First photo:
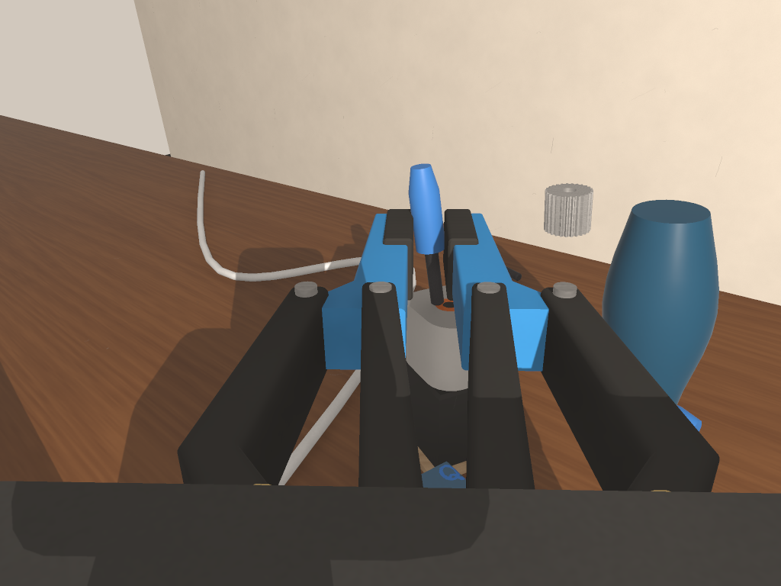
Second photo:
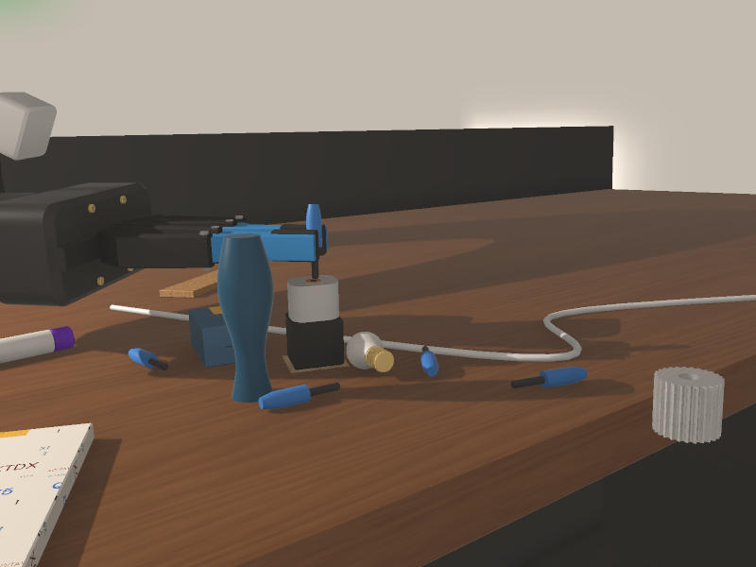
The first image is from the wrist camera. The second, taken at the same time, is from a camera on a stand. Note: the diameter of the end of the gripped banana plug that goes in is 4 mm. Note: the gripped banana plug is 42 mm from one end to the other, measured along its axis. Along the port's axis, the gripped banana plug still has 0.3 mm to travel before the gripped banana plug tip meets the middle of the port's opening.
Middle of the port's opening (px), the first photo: [449, 304]
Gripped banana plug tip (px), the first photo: [437, 303]
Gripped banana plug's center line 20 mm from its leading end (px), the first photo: [430, 241]
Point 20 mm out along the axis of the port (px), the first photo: [451, 242]
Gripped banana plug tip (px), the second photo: [315, 278]
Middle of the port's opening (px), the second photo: [313, 280]
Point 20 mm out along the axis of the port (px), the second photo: [312, 245]
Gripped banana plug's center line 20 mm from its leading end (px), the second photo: [314, 243]
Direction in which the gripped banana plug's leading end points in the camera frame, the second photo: [0.01, 0.99, 0.13]
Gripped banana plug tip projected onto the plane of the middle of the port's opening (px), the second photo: [315, 278]
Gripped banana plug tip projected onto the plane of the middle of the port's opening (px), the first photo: [437, 304]

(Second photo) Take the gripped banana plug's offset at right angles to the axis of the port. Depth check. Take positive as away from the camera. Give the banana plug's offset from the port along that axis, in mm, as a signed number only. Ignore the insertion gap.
+3

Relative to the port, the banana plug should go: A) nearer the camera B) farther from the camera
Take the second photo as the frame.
A

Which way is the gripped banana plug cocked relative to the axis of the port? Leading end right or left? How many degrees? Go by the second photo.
0.6 degrees left

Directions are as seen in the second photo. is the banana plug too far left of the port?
no

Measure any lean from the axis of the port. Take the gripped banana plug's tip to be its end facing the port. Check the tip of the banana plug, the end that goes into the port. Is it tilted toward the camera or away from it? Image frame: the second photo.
Toward the camera
